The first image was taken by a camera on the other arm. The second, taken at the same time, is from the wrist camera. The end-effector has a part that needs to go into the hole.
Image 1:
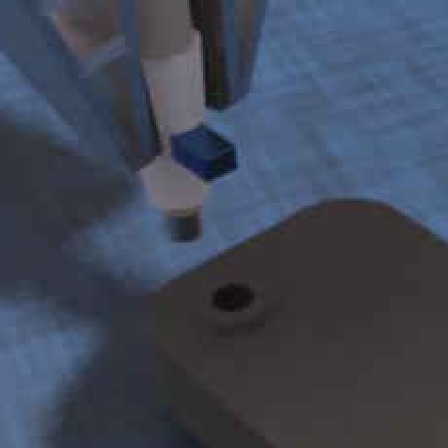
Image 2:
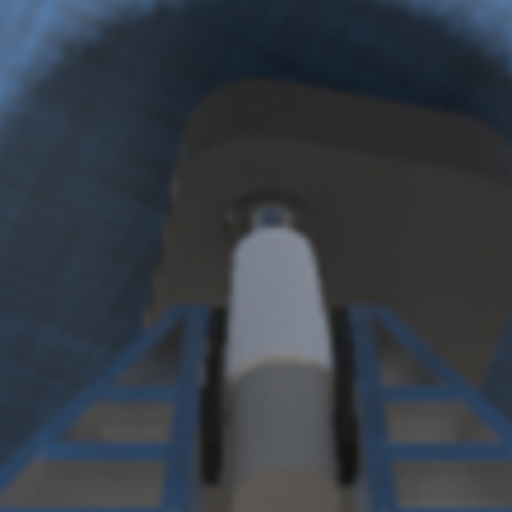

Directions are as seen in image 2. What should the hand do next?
Move the part 7.3 mm away from the camera. Then slide it straight in.
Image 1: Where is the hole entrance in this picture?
(232, 297)
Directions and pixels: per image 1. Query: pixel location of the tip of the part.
(184, 232)
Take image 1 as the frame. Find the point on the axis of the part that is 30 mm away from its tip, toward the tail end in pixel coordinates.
(150, 15)
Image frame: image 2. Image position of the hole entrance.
(270, 239)
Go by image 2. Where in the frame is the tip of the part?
(272, 224)
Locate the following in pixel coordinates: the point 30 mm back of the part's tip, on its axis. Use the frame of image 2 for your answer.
(281, 422)
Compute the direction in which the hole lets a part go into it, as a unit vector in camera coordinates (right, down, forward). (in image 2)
[0.00, -0.54, 0.84]
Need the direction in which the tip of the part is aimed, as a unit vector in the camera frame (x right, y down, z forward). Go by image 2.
[-0.03, -0.56, 0.83]
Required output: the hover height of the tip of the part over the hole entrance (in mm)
7.6 mm
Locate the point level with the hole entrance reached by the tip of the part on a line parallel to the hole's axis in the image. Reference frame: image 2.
(272, 185)
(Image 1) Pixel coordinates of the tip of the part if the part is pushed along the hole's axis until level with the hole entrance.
(194, 277)
